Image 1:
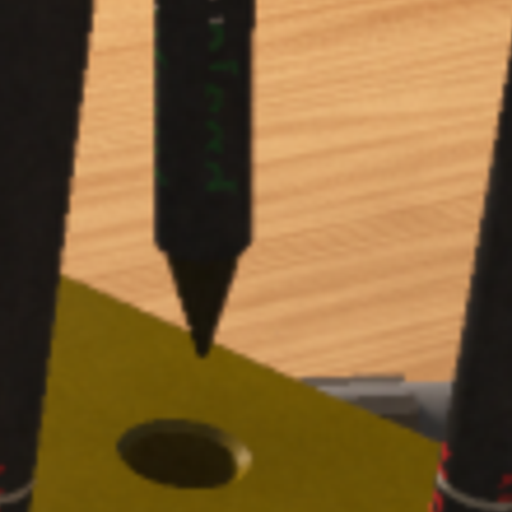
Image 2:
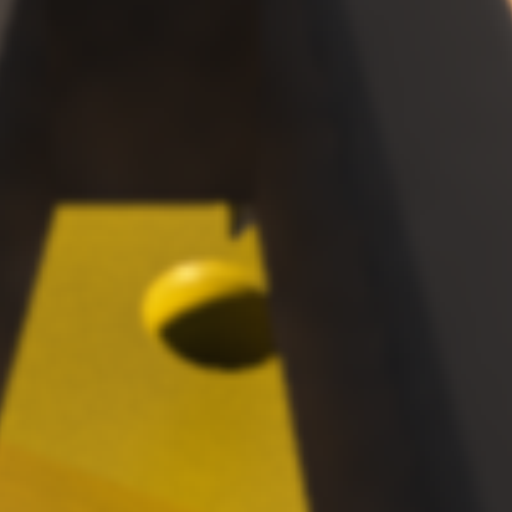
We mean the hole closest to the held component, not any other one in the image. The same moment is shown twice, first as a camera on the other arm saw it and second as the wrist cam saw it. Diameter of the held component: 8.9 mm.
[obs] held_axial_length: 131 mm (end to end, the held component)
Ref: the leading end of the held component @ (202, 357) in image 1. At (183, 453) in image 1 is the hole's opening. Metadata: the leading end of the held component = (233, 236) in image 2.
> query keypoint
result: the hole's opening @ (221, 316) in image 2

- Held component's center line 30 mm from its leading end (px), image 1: (204, 46)
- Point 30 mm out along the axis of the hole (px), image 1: (227, 153)
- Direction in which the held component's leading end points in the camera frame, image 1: [-0.02, 0.96, 0.26]
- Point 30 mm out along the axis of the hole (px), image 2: (276, 28)
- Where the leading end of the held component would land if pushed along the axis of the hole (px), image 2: (217, 320)
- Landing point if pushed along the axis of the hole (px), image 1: (188, 451)
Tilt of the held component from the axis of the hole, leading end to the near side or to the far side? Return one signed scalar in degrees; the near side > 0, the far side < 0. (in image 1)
0.9
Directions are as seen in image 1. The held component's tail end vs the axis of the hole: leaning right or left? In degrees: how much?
Left, 7.2°
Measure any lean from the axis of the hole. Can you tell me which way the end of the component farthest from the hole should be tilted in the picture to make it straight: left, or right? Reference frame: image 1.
Right
